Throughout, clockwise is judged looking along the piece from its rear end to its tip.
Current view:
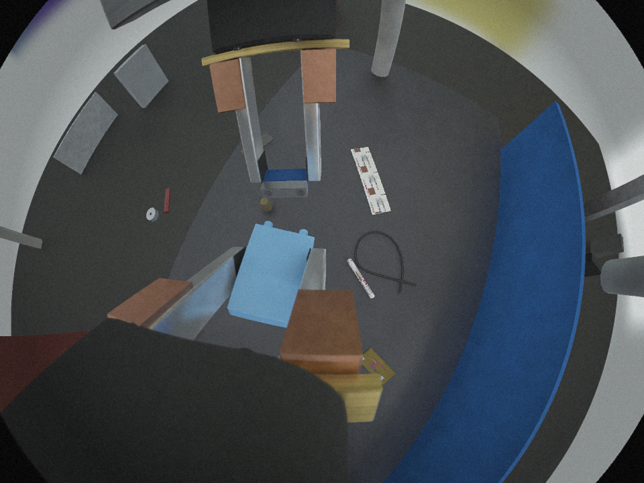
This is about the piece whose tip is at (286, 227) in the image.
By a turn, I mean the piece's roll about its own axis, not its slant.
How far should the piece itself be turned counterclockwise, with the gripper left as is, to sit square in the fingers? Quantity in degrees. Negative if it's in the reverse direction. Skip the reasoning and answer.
15
